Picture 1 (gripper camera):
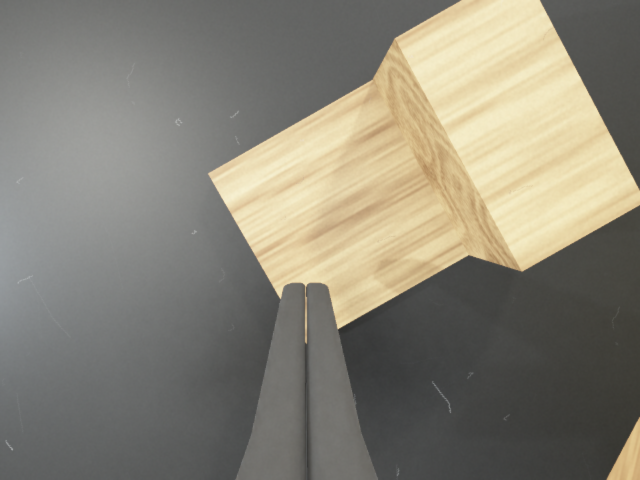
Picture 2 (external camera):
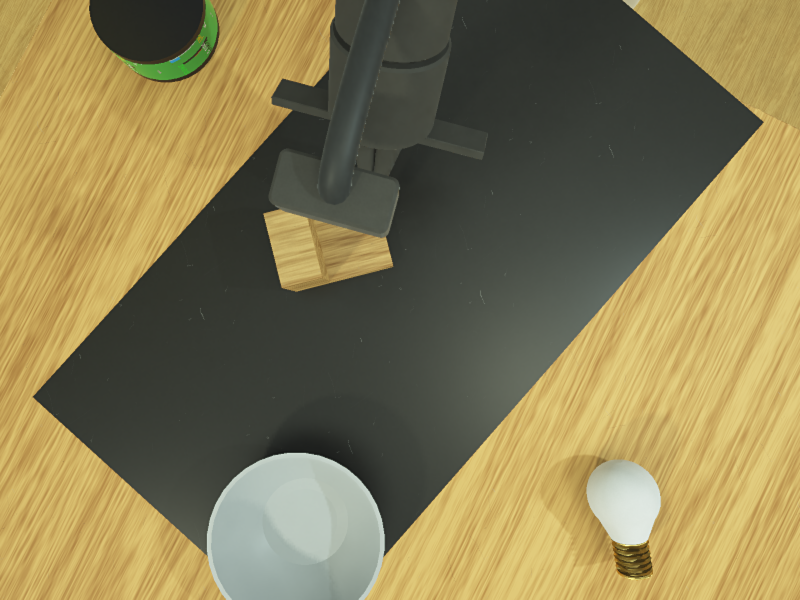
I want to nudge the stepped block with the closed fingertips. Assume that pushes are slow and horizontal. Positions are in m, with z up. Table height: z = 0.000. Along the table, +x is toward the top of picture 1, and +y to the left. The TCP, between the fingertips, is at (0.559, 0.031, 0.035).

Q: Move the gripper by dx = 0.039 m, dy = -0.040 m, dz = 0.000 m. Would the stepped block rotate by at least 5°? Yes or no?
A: No

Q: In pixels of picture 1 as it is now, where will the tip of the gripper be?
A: (476, 124)

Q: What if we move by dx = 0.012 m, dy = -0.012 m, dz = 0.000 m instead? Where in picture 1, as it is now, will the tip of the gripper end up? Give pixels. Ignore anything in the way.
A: (357, 240)

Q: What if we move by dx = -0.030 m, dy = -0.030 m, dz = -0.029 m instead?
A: (411, 378)

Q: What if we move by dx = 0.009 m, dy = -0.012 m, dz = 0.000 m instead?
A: (355, 253)

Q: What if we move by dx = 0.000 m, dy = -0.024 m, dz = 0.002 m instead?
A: (409, 291)
